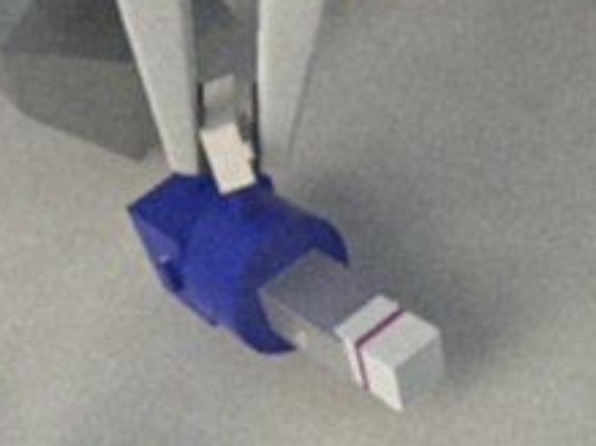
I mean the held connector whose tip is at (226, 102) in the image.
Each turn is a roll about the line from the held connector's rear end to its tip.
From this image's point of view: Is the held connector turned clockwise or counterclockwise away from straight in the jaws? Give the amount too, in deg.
Counterclockwise, 18°
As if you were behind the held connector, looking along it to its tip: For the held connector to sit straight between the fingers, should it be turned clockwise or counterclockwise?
Clockwise
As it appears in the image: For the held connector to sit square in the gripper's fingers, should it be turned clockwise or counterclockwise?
Clockwise
